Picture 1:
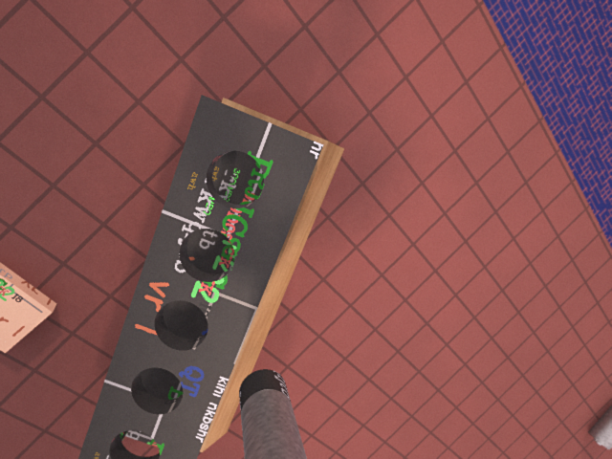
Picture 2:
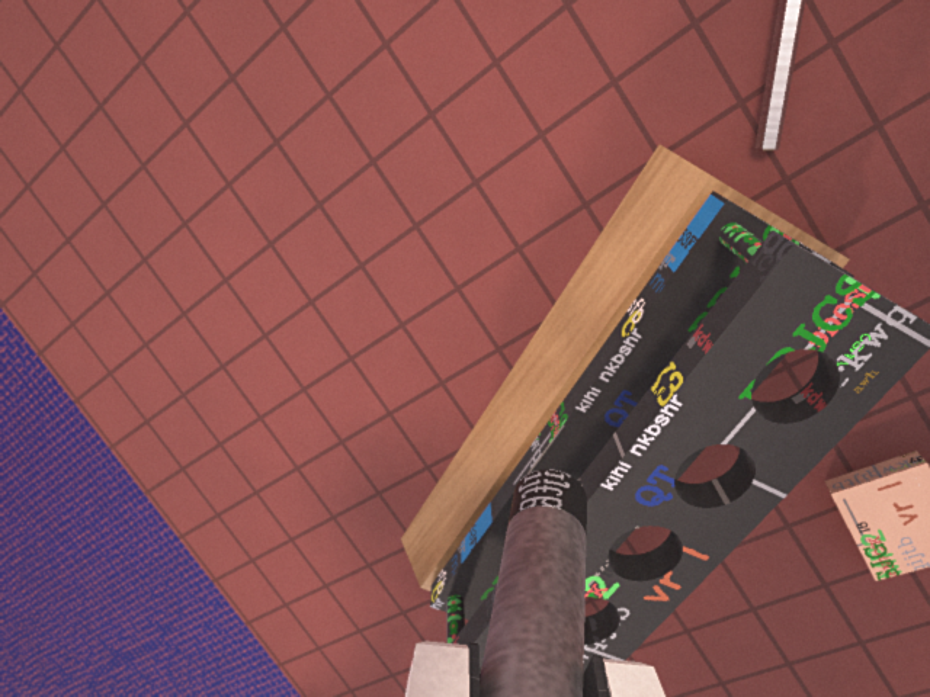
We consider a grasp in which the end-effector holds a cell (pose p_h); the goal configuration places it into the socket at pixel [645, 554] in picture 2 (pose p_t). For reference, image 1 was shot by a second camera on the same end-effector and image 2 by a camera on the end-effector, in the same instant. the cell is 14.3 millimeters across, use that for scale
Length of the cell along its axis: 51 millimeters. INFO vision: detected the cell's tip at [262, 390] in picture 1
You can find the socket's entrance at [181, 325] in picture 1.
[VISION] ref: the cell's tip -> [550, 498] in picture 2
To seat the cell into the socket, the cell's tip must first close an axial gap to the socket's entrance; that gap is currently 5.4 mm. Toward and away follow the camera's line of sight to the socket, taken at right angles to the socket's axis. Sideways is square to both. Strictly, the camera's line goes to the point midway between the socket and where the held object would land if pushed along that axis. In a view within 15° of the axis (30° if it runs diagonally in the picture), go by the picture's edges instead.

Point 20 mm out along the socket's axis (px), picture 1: [158, 358]
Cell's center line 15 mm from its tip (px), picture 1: [268, 421]
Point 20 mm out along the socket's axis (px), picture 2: [674, 632]
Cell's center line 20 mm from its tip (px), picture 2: [542, 574]
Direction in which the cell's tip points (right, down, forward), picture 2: [0.18, -0.43, 0.88]
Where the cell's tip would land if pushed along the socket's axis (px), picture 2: [546, 480]
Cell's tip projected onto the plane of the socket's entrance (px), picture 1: [264, 380]

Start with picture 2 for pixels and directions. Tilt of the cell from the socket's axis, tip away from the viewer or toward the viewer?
Away

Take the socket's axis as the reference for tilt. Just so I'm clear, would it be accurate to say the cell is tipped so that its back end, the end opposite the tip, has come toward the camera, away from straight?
Yes

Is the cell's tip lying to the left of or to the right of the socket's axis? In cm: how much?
1.55 cm left

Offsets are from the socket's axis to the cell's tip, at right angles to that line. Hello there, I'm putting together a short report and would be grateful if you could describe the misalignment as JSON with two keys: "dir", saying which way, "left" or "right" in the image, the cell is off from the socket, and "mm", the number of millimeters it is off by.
{"dir": "left", "mm": 15.5}

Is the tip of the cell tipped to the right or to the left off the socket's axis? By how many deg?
10.8° right

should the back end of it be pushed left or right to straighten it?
right

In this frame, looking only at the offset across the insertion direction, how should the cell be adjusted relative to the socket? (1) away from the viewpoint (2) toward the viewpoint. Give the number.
1

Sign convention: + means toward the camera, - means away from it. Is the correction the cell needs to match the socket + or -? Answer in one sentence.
The correction is -.
